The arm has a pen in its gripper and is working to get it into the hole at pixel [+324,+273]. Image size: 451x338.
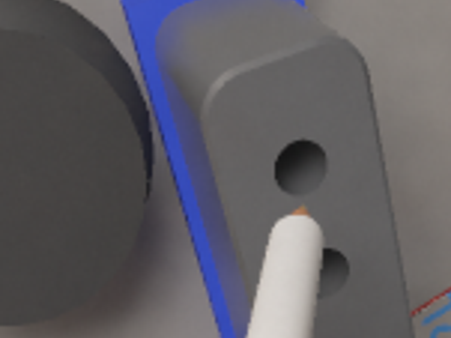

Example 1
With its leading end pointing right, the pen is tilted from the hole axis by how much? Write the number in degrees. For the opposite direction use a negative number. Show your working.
Leading end at (302, 208)
30 mm back along its center line: (288, 284)
If it were straight, that would be at (357, 280)
The difference has a component of 65.8 px left
At about 7.19 px/mm, that's 65.8 / 7.19 = 9.2 mm
Its tail end leans asin(9.2 / 30) = 18° that way, so its leading end points right
Answer: 18
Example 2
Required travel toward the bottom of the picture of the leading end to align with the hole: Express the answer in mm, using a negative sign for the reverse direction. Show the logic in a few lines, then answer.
Leading end at (302, 208), hole at (324, 273)
Gap along the axis ≈ 13.3 mm
Pushed straight in, it lands at (282, 181)
Its miss has a component of 95.2 px toward the top of the picture
Scale that way ≈ 5.86 px/mm
Offset = 95.2 / 5.86 = 16.2 mm
Answer: 16.2
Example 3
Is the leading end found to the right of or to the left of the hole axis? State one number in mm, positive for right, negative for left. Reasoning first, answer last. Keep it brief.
Leading end at (302, 208), hole at (324, 273)
Gap along the axis ≈ 13.3 mm
Pushed straight in, it lands at (282, 181)
Its miss has a component of 47.9 px left
Scale that way ≈ 5.72 px/mm
Offset = 47.9 / 5.72 = 8.4 mm
Answer: -8.4
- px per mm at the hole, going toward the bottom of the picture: 5.6
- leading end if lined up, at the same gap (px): (345, 303)
